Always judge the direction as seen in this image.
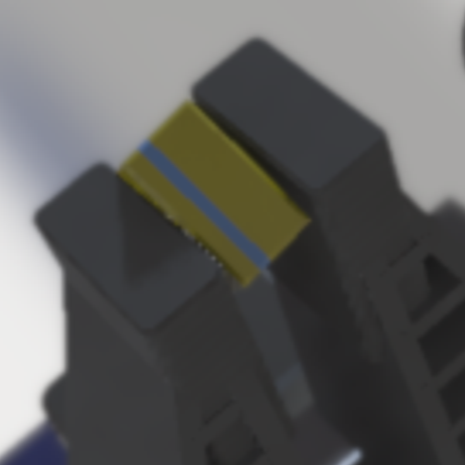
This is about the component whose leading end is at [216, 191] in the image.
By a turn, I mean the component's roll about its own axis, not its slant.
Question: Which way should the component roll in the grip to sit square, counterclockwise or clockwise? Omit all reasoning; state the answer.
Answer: clockwise
